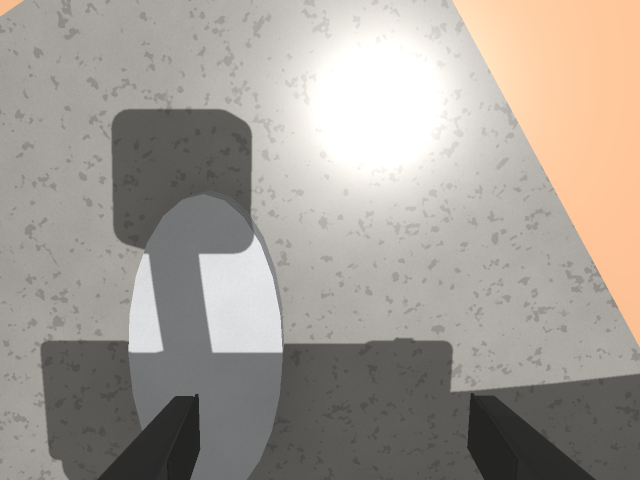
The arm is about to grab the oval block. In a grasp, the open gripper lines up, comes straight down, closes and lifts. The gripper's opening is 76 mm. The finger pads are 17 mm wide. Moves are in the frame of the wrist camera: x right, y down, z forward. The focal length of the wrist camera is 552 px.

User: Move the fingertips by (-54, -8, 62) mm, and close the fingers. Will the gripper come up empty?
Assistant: No.

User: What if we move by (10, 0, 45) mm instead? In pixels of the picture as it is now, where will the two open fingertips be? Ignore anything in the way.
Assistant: (253, 380) and (461, 380)

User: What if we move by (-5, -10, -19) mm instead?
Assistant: (163, 408) and (470, 407)

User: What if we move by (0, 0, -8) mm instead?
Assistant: (192, 431) and (476, 430)

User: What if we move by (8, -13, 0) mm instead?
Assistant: (228, 375) and (496, 375)
